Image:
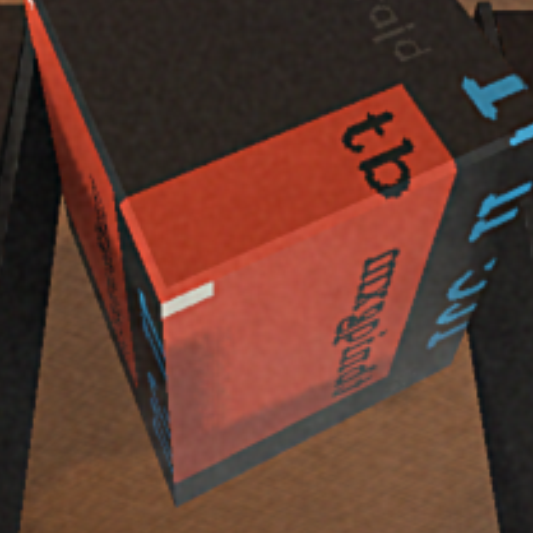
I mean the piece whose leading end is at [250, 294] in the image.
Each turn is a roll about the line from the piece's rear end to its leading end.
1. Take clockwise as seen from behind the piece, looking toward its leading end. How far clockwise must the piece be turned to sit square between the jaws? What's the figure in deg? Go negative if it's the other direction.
+25
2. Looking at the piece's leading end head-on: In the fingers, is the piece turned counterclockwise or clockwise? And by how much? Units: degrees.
clockwise, 25 degrees
